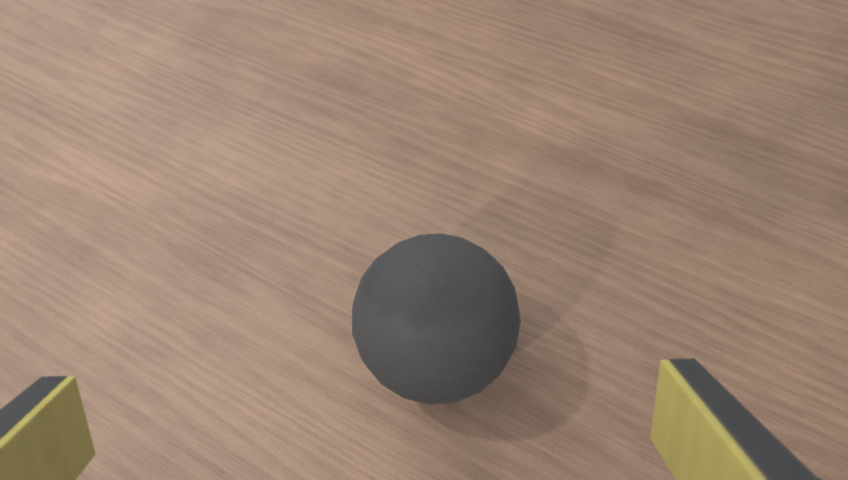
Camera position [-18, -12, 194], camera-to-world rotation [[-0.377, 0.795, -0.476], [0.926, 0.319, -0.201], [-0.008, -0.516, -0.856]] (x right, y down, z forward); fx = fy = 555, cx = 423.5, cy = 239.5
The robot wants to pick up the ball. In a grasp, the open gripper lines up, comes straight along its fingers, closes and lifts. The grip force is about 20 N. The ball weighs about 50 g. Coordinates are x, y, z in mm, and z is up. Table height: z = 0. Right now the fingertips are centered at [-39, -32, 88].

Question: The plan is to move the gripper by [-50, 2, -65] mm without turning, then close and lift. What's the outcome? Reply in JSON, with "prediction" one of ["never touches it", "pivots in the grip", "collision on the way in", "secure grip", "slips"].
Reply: {"prediction": "secure grip"}

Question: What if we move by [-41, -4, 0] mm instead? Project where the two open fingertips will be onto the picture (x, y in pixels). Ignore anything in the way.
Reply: [195, 237] and [670, 224]

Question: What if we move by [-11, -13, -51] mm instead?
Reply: [172, 404] and [552, 393]

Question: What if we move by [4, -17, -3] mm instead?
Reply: [9, 405] and [557, 389]

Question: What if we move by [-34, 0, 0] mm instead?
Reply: [191, 267] and [682, 254]

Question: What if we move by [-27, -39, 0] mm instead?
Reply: [26, 236] and [501, 223]

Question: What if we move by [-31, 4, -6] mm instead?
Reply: [208, 294] and [688, 281]

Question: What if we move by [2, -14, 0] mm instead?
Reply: [18, 398] and [577, 382]
